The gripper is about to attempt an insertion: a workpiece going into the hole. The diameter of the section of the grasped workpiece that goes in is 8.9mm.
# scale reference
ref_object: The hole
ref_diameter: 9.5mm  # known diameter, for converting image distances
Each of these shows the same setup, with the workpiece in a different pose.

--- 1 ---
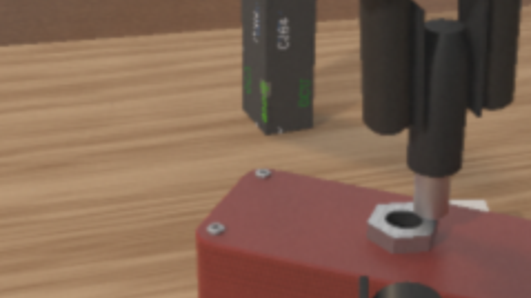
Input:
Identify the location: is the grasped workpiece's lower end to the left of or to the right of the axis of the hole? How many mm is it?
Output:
right, 6.4 mm

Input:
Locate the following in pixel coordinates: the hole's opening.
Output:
[403, 219]

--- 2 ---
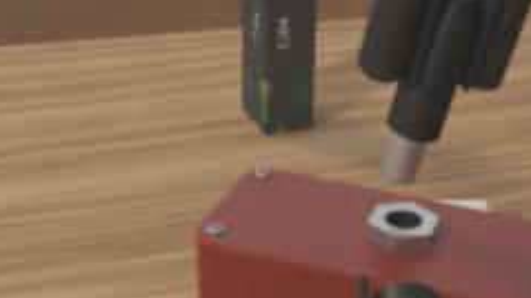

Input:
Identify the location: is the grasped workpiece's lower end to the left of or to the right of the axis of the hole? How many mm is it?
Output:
left, 2.6 mm

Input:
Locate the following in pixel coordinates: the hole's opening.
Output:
[403, 219]

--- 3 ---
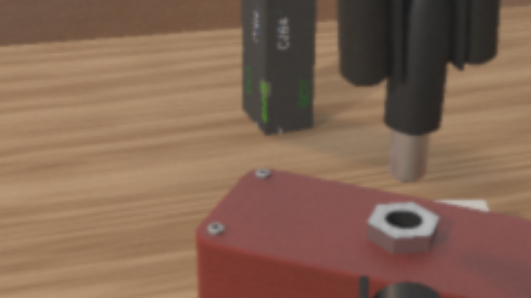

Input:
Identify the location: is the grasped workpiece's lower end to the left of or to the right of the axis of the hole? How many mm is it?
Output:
left, 0.2 mm

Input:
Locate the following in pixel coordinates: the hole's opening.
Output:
[403, 219]

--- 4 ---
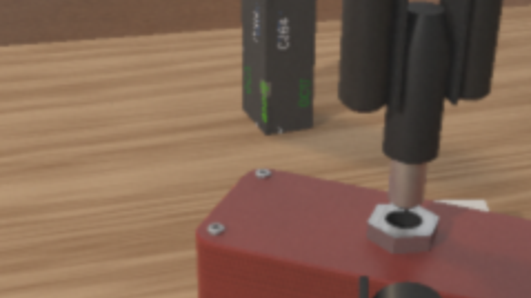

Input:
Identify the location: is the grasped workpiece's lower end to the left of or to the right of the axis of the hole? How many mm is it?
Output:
0.0 mm

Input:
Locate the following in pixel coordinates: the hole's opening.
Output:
[403, 219]

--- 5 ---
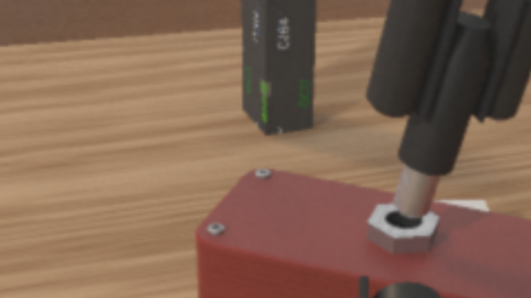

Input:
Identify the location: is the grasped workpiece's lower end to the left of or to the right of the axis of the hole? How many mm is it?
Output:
right, 1.3 mm

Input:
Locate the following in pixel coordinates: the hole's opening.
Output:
[403, 219]

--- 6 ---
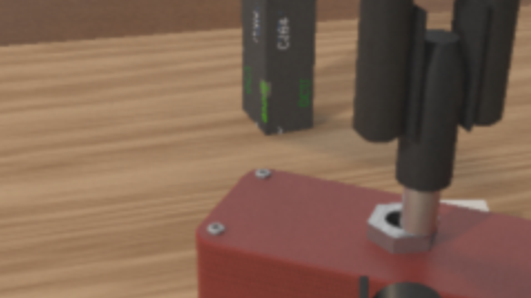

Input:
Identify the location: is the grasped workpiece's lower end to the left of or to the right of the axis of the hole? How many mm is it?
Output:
right, 3.7 mm

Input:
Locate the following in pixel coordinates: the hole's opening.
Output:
[403, 219]

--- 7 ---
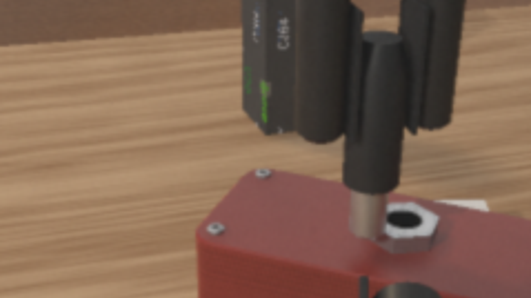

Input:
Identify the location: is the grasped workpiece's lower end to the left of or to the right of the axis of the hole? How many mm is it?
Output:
left, 8.6 mm

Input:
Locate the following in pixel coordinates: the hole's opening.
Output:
[403, 219]

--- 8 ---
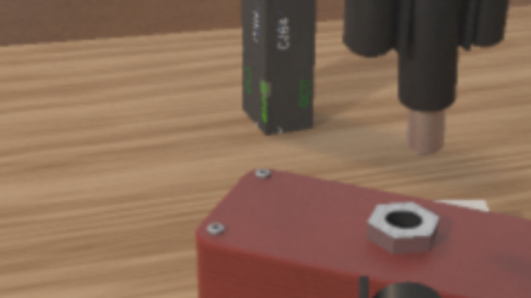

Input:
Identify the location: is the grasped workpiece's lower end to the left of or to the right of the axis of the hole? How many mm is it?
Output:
right, 3.5 mm

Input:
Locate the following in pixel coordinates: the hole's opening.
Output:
[403, 219]
